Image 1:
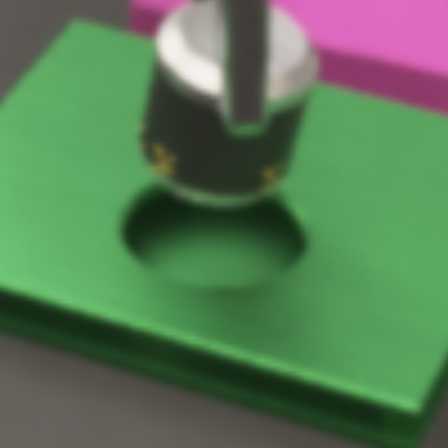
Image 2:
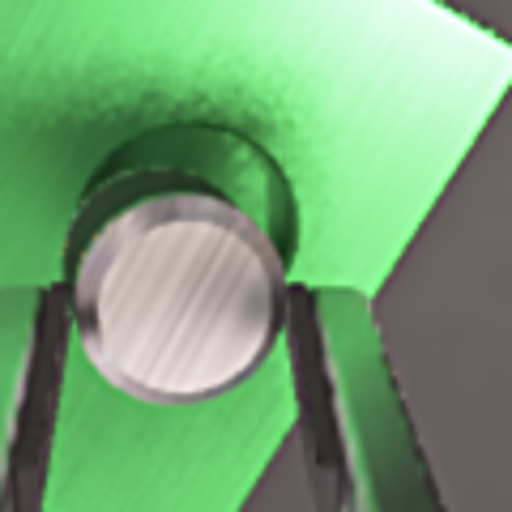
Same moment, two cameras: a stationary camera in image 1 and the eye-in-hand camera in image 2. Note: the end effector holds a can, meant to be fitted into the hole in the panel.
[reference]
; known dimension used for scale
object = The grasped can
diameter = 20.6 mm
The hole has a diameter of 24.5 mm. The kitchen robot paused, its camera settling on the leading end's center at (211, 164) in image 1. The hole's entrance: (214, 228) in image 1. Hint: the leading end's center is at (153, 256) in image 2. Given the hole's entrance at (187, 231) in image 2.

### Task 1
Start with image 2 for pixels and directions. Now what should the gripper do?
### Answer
Tilt the can's back end 6° left and 5° away from the camera, pivoting on its leading end. Move the can 4.3 mm right. Then push it straight in.
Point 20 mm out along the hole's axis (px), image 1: (224, 102)
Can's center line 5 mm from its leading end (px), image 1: (218, 135)
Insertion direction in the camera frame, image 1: [-0.01, 0.74, 0.67]
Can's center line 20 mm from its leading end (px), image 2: (183, 303)
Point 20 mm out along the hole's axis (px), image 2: (201, 294)
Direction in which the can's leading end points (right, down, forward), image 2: [-0.16, -0.13, 0.98]
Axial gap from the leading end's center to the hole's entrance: 7.4 mm
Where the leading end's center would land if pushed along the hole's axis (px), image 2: (150, 234)
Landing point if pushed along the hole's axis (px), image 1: (207, 209)
